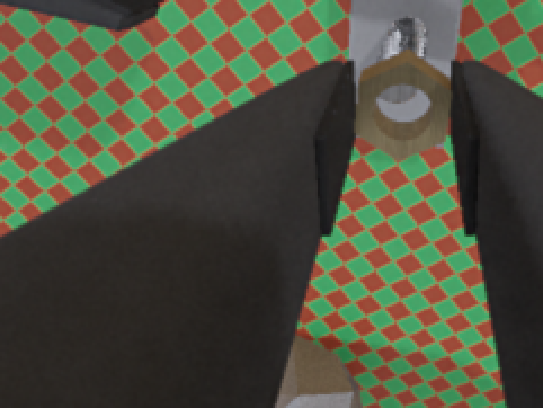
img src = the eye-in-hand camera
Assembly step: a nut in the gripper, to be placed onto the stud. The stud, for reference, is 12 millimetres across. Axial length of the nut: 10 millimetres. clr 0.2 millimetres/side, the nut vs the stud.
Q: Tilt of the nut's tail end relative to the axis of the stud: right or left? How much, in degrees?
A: Right, 3°
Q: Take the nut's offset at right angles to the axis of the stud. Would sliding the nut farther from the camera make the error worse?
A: No
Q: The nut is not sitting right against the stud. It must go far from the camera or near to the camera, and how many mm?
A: Far from the camera, by 1.1 mm.
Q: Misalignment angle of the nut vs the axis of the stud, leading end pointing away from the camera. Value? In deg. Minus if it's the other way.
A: 6
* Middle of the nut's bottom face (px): [403, 96]
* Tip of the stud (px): [395, 82]
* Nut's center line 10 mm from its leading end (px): [402, 112]
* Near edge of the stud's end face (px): [400, 60]
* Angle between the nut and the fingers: 0°
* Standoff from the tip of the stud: 9.0 mm
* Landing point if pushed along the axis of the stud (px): [407, 81]
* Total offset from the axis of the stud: 3.0 mm
